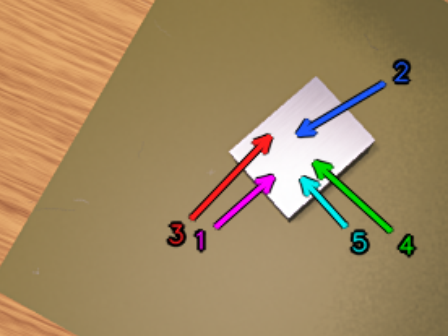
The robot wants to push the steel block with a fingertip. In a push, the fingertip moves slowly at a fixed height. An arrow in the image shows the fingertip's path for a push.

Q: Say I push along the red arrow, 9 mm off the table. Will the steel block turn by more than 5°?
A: Yes
